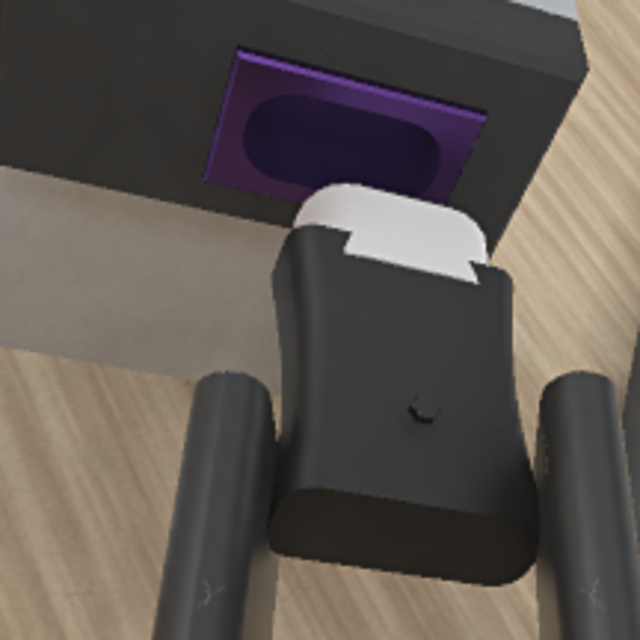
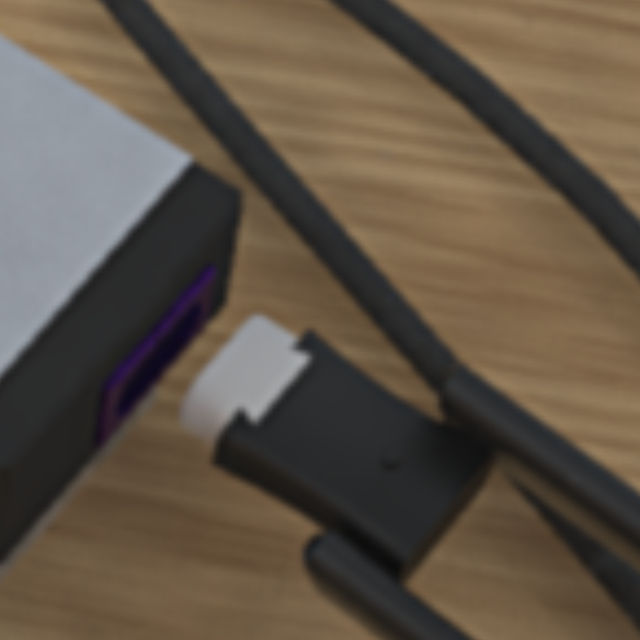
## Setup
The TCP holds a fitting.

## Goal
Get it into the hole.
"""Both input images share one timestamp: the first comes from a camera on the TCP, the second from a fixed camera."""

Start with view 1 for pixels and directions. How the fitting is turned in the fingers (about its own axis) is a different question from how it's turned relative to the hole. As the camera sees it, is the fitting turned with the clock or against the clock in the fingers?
with

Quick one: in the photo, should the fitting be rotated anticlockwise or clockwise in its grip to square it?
It should be rotated anticlockwise in its grip.

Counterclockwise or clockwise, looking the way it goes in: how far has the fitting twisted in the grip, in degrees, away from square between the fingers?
clockwise, 21 degrees

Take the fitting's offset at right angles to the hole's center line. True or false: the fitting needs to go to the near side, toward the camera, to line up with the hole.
True

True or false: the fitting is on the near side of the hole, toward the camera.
False

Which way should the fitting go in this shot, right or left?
It should go left.

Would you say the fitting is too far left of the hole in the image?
No

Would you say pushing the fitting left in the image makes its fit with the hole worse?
No
